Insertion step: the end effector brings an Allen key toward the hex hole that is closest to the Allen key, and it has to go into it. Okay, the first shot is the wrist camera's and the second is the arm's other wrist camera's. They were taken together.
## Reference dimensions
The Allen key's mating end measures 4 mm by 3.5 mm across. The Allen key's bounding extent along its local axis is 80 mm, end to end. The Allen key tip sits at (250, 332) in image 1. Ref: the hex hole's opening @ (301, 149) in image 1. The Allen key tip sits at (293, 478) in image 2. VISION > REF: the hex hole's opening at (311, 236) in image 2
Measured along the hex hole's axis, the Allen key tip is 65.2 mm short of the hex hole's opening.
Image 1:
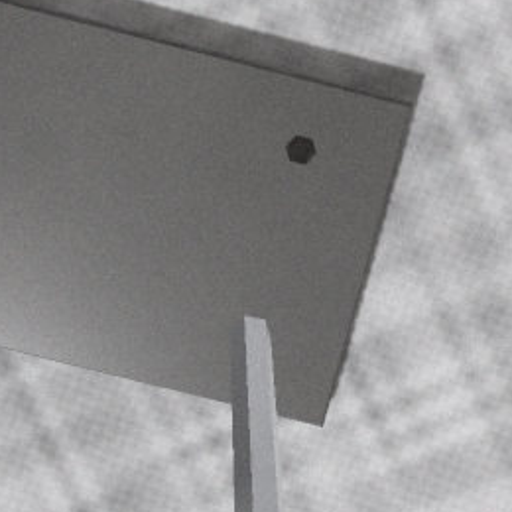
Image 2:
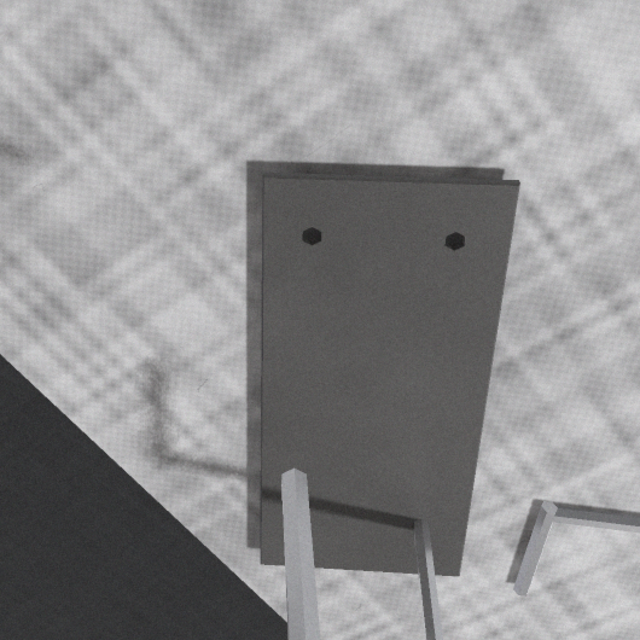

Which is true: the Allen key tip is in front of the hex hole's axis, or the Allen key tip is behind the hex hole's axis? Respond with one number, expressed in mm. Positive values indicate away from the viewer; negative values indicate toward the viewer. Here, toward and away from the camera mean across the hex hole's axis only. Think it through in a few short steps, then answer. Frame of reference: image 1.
Image 1: leading end at (250, 332), hex hole at (301, 149)
Image 2: leading end at (293, 478), hex hole at (311, 236)
Let g be the gap along the axis, d the offset away from image 1's camera, and s the offset to the right in image 1
s ≈ -1.9 mm
In image 1 it looks 17.9 mm out along the axis: 0.3 g + 0.95 d + 0.01 s = 17.9
In image 2 it looks 34.5 mm out along the axis: 0.5 g - 0.05 d - 0.86 s = 34.5
Solving: g = 65.5 mm, d = -1.8 mm
Final answer: -1.8

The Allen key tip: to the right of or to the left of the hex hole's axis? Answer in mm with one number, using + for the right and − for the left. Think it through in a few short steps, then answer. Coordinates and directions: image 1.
Leading end at (250, 332), hex hole at (301, 149)
Gap along the axis ≈ 65.2 mm
Pushed straight in, it lands at (289, 134)
Its miss has a component of 14.0 px to the left
Scale that way ≈ 7.25 px/mm
Offset = 14.0 / 7.25 = 1.9 mm
Final answer: -1.9

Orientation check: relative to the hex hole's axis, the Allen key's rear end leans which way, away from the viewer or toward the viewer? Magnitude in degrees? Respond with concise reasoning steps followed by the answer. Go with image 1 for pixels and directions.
If it were straight, the Allen key would be seen about 25° from end-on
It's seen about 30° from end-on
Its rear end leans 30 - 25 = 5° away from the viewer, so its leading end points toward the viewer
Final answer: away, 5°

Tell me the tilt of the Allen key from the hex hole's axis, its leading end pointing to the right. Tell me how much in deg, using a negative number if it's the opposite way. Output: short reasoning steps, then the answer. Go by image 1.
Leading end at (250, 332)
20 mm back along its center line: (256, 453)
If it were straight, that would be at (230, 432)
The difference has a component of 29.6 px to the right
At about 12.07 px/mm, that's 29.6 / 12.07 = 2.5 mm
Its rear end leans asin(2.5 / 20) = 7° that way, so its leading end points to the left
Final answer: -7
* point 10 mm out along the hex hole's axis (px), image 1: (297, 172)
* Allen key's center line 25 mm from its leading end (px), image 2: (302, 614)
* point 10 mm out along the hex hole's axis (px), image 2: (311, 262)
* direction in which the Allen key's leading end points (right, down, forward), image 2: [0.01, -0.36, 0.93]
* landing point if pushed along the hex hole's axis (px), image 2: (303, 244)

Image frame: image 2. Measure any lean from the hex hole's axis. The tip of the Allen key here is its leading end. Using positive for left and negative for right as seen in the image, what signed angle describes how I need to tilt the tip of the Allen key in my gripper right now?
-4°

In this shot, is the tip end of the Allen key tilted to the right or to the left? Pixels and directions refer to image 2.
It's tilted to the left.
